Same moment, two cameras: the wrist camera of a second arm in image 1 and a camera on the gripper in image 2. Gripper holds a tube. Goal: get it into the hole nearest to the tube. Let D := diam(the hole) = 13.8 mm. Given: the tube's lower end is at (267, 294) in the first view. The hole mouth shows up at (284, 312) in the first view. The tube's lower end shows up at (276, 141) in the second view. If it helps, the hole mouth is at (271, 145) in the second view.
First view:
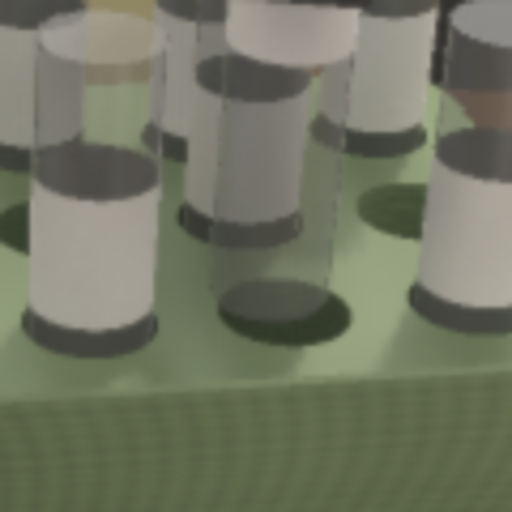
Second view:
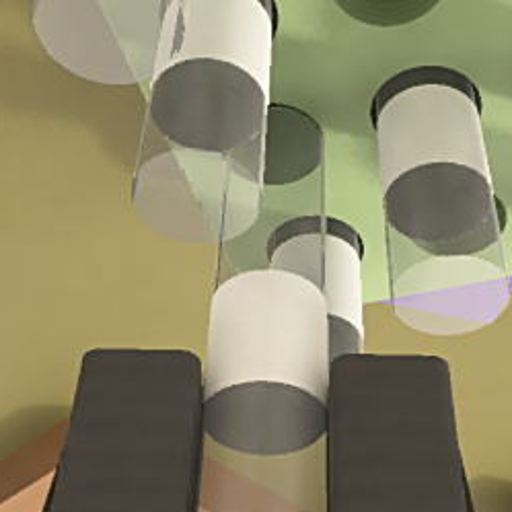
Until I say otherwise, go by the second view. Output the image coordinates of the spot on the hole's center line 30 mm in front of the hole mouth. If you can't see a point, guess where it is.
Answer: (263, 325)
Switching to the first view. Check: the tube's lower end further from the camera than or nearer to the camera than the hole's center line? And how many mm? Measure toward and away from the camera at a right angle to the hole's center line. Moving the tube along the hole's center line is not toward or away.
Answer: 1 mm further
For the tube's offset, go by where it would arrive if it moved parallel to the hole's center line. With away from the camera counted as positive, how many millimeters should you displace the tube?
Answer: -1 mm
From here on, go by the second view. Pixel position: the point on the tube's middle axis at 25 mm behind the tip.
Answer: (270, 289)
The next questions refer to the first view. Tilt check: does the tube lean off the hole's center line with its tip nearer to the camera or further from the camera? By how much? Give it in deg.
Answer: 0 degrees
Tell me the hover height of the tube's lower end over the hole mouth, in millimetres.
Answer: 1
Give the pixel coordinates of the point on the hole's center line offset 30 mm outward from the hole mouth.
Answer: (311, 36)
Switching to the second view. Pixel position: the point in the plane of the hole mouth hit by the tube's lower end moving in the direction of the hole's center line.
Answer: (276, 134)
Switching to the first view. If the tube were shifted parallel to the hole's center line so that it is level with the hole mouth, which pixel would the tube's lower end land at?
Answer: (266, 307)
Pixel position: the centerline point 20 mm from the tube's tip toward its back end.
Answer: (284, 114)
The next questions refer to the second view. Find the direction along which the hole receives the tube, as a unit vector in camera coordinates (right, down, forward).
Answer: [0.02, -0.68, 0.73]
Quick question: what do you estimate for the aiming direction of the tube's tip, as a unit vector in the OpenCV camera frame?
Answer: [0.02, -0.68, 0.73]
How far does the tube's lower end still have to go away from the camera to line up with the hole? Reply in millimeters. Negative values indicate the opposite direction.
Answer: 2
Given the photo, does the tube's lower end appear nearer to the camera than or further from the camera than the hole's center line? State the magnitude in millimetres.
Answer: 2 mm nearer
